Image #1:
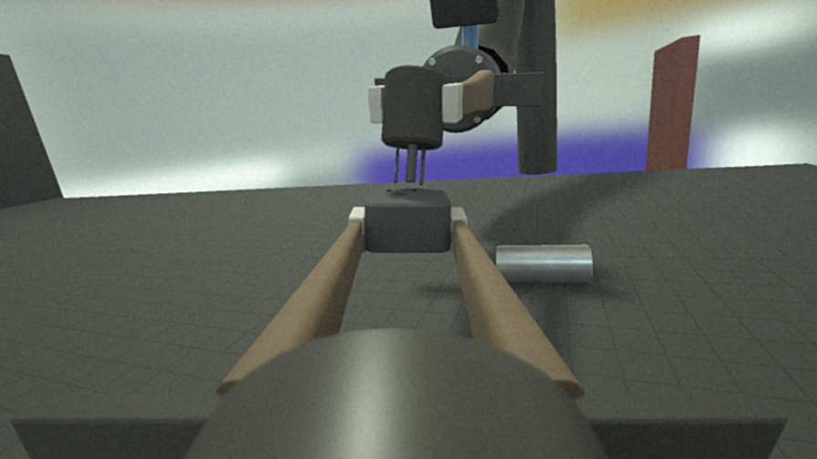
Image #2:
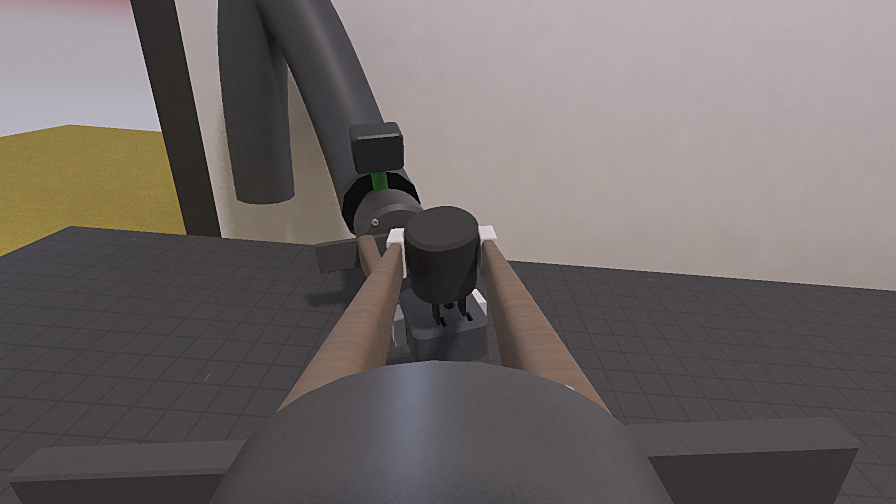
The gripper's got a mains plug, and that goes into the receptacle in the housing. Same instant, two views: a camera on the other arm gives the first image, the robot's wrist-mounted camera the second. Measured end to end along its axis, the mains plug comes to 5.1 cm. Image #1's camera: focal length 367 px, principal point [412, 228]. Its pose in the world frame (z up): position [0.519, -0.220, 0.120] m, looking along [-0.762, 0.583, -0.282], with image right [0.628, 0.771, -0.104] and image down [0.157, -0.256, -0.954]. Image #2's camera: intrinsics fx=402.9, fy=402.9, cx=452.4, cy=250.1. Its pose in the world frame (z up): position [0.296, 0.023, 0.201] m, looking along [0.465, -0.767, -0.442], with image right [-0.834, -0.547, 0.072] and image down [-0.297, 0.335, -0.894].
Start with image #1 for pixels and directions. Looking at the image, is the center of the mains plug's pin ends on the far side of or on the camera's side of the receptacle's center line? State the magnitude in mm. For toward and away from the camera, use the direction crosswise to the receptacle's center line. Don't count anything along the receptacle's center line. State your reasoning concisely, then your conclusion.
Image #1: tip at [409, 183], receptacle at [401, 192]
Image #2: tip at [445, 308], receptacle at [452, 312]
Let g be the gap along the axis, d the offset away from image #1's camera, and s the offset to the right in image #1
s ≈ 3.9 mm
In image #1 it looks 4.2 mm out along the axis: 0.99 g + 0.17 d = 4.2
In image #2 it looks 2.1 mm out along the axis: 0.79 g - 0.59 d - 0.19 s = 2.1
Solving: g = 4.1 mm, d = 0.7 mm
Final answer: far side, 0.7 mm
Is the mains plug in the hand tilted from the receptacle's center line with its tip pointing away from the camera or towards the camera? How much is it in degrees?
towards, 13°
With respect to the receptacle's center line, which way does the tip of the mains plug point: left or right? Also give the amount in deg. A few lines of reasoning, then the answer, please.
Tip at [409, 183]
50 mm back along its center line: [416, 77]
If it were straight, that would be at [409, 71]
The difference has a component of 7.6 px right
At about 2.18 px/mm, that's 7.6 / 2.18 = 3.5 mm
Its tail end leans asin(3.5 / 50) = 4° that way, so its tip points left
Final answer: left, 4°
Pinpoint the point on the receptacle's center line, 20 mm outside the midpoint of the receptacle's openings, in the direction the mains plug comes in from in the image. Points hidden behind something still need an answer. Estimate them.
[400, 149]
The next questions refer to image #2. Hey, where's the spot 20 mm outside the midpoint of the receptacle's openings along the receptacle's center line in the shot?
[451, 277]
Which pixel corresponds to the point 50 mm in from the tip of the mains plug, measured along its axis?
[441, 226]
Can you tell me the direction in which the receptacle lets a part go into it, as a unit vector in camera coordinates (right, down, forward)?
[0.02, 0.87, 0.49]
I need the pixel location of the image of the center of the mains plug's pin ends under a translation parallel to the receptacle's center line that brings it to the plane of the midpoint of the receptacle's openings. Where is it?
[445, 315]
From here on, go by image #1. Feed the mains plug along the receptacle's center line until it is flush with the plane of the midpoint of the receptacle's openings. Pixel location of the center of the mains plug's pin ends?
[409, 191]
